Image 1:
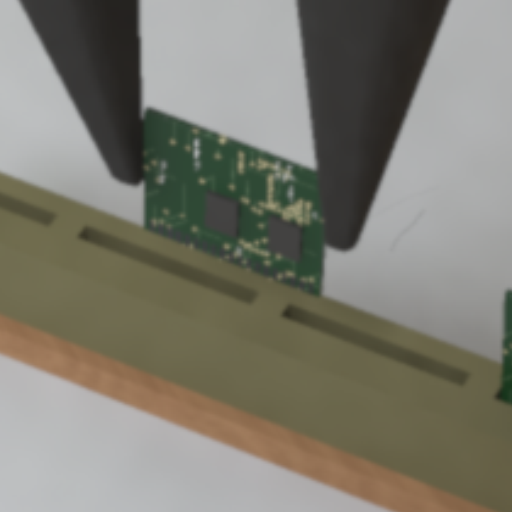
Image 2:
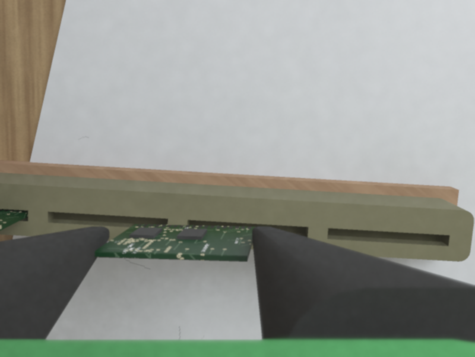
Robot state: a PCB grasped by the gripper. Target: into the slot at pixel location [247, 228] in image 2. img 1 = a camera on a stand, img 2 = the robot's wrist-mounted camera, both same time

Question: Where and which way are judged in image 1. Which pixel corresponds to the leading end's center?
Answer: [232, 261]
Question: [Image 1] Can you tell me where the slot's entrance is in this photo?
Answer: [167, 264]
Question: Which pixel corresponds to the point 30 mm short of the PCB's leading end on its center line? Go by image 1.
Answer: [235, 165]
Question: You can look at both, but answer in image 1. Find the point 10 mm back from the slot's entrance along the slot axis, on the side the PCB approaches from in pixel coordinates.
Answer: [165, 231]
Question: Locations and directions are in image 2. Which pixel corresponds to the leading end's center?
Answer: [194, 227]
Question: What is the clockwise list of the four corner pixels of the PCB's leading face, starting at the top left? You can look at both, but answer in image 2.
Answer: [135, 223], [255, 226], [255, 231], [135, 228]
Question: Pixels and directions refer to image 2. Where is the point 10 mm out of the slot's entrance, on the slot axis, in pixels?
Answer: [247, 236]
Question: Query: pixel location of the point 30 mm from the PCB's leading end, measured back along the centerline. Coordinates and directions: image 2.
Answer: [175, 250]
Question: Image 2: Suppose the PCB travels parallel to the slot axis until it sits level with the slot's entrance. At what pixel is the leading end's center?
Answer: [198, 219]
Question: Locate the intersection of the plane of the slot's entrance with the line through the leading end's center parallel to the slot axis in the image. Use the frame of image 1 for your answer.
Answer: [235, 299]
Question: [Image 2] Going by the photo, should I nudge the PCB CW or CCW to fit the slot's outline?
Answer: Nudge it 3° CW.
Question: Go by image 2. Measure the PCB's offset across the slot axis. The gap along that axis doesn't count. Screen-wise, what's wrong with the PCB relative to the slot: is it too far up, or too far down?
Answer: It's too far up on the screen.
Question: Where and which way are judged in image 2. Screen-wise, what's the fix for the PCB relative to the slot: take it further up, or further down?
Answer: Take it further down on the screen.
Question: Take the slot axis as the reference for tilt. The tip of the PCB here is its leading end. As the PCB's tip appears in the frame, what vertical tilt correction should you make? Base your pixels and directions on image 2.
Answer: Tip tilted up
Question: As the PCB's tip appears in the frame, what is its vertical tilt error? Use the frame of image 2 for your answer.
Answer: Tip tilted down
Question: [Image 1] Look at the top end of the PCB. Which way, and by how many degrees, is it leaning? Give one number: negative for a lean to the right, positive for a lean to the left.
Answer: -3°
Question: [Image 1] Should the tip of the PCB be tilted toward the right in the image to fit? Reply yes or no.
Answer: yes
